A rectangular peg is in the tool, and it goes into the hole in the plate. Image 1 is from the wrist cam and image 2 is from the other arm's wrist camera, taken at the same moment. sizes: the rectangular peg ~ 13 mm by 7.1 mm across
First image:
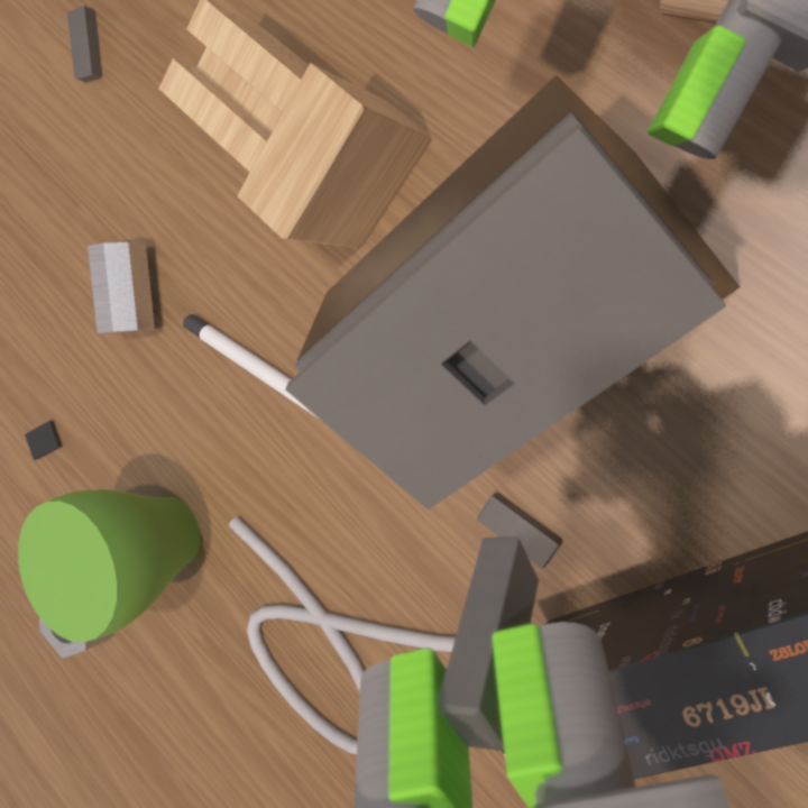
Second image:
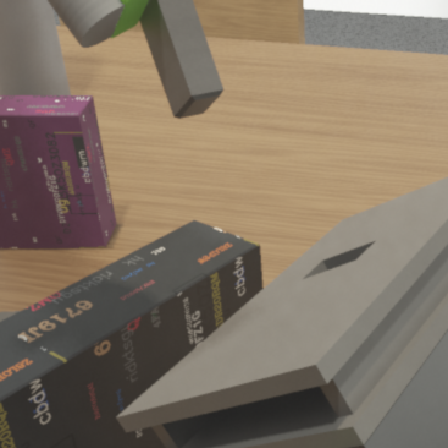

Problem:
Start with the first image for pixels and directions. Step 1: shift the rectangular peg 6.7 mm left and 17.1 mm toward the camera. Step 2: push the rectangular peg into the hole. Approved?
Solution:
No. Tilt the rectangular peg's rear end 12.3° right and 10.2° toward the camera, pivoting on its leading end. Turn it 23.4° counterclockwise, as seen from its rear end. Then make that move, and push it straight in.
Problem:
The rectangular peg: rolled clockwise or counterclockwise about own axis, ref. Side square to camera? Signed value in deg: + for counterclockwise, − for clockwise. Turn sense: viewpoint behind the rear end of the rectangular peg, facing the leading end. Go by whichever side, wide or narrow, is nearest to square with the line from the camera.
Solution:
25.6
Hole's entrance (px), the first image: (477, 373)
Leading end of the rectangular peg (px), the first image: (512, 556)
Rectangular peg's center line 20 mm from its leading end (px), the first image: (489, 651)
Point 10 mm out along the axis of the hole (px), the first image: (477, 398)
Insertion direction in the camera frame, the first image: [0.10, -0.55, 0.83]
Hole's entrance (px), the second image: (338, 260)
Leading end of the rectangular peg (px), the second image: (199, 107)
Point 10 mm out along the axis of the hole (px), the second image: (314, 216)
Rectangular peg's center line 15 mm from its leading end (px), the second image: (174, 36)
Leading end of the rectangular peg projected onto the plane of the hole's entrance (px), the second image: (293, 269)
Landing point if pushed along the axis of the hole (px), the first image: (507, 436)
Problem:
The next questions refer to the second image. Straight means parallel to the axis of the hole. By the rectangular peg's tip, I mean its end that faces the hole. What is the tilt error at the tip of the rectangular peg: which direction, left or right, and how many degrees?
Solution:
Left, 10.7°
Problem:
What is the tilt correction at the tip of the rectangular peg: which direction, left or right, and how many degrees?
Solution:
Right, 10.7°
